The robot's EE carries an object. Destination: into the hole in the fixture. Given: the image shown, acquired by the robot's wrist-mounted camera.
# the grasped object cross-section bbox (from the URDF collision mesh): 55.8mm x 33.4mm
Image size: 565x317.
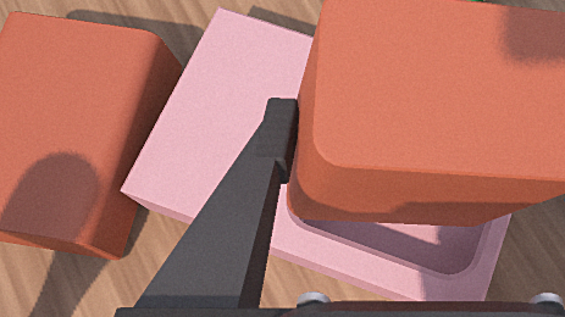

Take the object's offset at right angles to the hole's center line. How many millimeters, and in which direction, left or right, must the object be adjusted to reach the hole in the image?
0.7 mm, left

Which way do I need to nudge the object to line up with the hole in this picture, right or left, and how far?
Left, 0.7 mm

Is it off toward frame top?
No

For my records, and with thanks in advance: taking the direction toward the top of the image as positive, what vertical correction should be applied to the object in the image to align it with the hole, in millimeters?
+1.9 mm

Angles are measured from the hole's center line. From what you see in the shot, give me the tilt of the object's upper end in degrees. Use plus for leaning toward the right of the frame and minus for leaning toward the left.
14°

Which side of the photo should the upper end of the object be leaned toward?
The left.

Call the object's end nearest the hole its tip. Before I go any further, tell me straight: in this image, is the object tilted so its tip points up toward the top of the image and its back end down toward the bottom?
Yes

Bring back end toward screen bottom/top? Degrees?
Toward screen top, 5°

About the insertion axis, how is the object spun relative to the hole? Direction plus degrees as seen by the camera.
CCW 19°
